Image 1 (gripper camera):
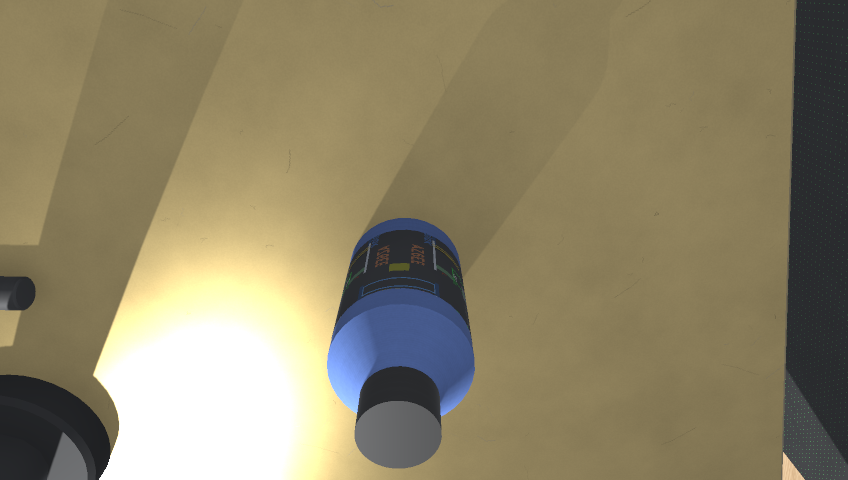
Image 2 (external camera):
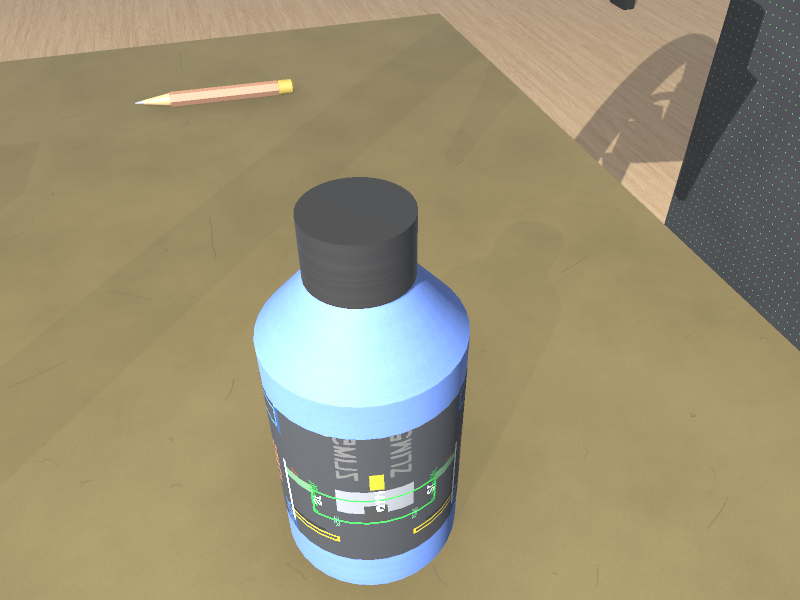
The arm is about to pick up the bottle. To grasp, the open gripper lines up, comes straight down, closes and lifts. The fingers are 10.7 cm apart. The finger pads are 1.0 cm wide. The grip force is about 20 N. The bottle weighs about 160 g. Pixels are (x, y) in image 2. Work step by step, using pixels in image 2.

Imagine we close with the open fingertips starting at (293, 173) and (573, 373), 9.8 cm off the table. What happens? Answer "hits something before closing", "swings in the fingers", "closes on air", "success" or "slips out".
Way in: clear.
The fingers overlap it by 2.0 cm from their tips.
They meet a corner or a slope.
That's too steep for friction to hold.
Answer: slips out
